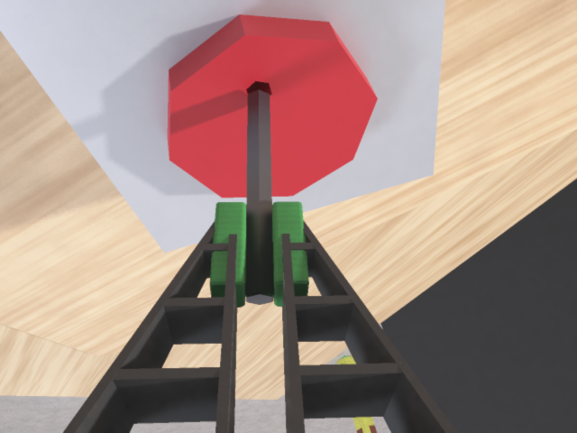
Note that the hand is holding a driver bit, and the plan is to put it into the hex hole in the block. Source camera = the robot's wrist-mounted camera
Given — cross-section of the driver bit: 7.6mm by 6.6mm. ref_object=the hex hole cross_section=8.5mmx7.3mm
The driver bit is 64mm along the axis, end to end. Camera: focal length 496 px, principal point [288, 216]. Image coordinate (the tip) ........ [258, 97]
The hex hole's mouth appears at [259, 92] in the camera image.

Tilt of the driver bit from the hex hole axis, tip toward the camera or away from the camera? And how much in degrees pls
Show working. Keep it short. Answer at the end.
If it were straight, the driver bit would be seen about 39° from end-on
It's seen about 45° from end-on
Its back end leans 45 - 39 = 6° away from the camera, so its tip points toward the camera
So: Toward, 6°

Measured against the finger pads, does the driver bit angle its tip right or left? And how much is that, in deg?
0°

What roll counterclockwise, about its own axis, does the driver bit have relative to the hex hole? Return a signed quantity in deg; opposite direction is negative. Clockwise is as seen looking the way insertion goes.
-13

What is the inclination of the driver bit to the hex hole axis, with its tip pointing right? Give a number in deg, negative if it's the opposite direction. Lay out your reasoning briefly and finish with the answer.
Tip at [258, 97]
50 mm back along its center line: [259, 245]
If it were straight, that would be at [294, 227]
The difference has a component of 39.0 px left
At about 4.12 px/mm, that's 39.0 / 4.12 = 9.5 mm
Its back end leans asin(9.5 / 50) = 11° that way, so its tip points right
So: 11
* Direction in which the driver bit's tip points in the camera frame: [-0.03, -0.85, 0.52]
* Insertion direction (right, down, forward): [-0.21, -0.77, 0.61]
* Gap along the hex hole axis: 2.3 mm
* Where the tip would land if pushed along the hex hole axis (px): [257, 93]
